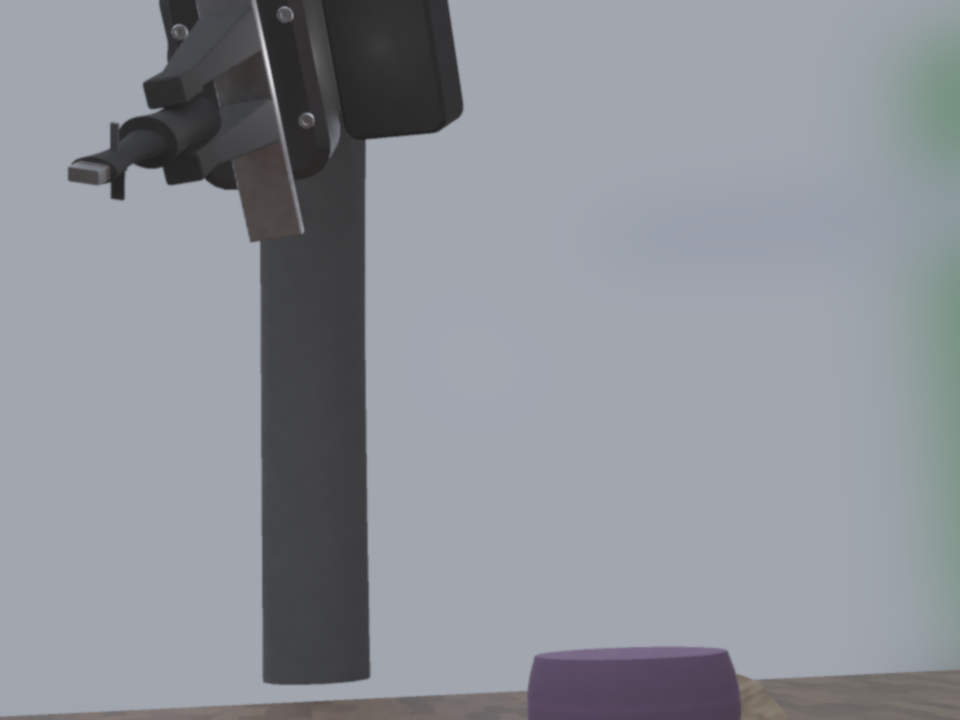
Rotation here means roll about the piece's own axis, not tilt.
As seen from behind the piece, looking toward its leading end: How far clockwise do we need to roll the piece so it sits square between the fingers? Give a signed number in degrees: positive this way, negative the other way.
+15.6
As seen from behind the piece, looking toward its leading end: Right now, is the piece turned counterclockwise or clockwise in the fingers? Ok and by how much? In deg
15.6° counterclockwise
